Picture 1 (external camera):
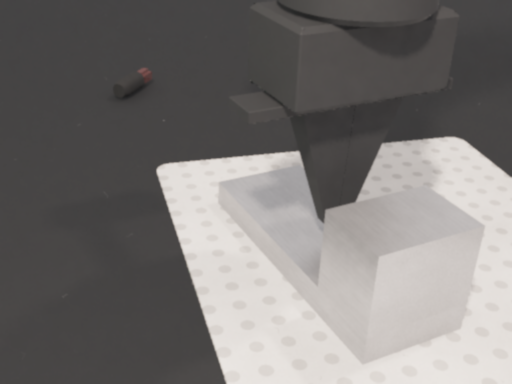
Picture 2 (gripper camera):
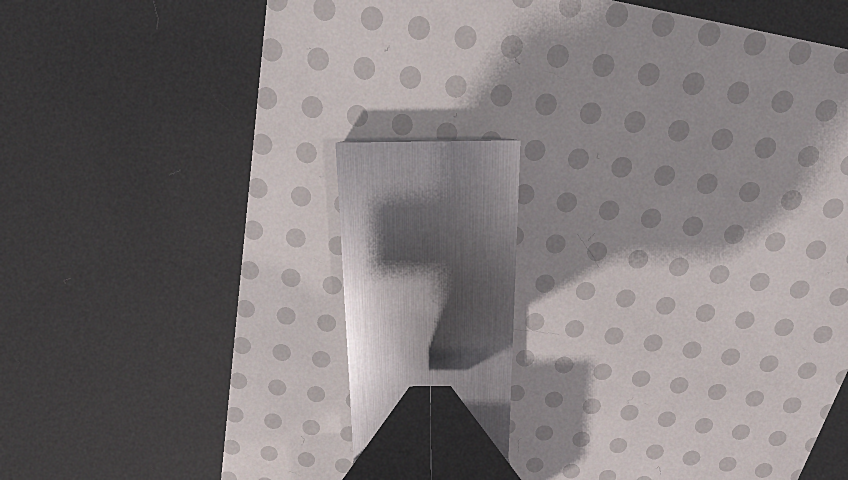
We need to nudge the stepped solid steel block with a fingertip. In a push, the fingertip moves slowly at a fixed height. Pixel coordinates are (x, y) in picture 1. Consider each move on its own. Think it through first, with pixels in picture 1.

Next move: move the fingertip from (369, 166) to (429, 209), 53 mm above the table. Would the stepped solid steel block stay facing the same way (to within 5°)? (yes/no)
Center of mass: (353, 250)
Looking along the push, its line passes 22 mm left of the center of mass.
Pushing on the left turns it clockwise.
Answer: no

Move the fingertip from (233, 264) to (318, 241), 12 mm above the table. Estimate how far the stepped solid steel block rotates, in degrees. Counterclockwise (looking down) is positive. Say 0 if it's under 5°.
Center of mass: (353, 250)
Looking along the push, its line passes 24 mm left of the center of mass.
Pushing on the left turns it clockwise.
Answer: -22

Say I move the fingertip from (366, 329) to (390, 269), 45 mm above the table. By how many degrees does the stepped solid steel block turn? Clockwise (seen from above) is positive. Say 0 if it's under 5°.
Center of mass: (353, 250)
Looking along the push, its line passes 25 mm right of the center of mass.
The fingertip meets that side 49° from head-on, so it slides along it, and the force ends up near the center of mass.
Answer: 0
